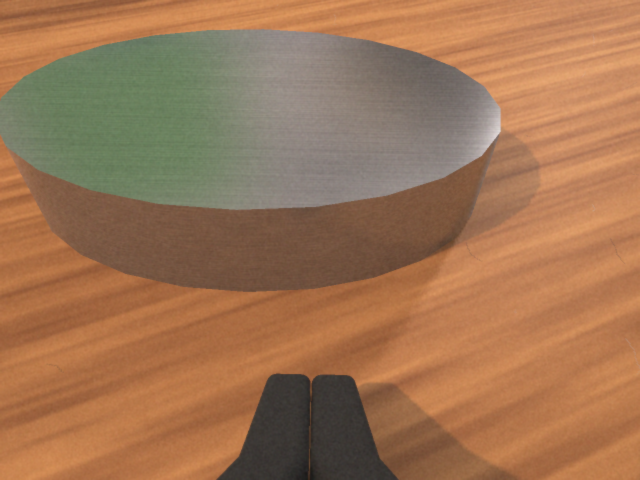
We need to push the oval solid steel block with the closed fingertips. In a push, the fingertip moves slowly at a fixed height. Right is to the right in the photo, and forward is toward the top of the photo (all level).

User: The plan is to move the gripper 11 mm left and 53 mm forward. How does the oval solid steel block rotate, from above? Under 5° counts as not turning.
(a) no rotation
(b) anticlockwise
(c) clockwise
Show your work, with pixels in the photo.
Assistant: The push goes from (310, 412) to (271, 220).
In the photo, it goes mostly up.
The center of mass is at (256, 148). Projected to the push's height, it's at (257, 165).
The push's line passes through the center of mass.
Pushing up, through the center of mass, slides it with almost no turn.
Answer: a

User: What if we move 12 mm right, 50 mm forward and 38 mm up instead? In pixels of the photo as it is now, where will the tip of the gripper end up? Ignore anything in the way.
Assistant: (371, 112)

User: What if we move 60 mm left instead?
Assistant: (14, 409)
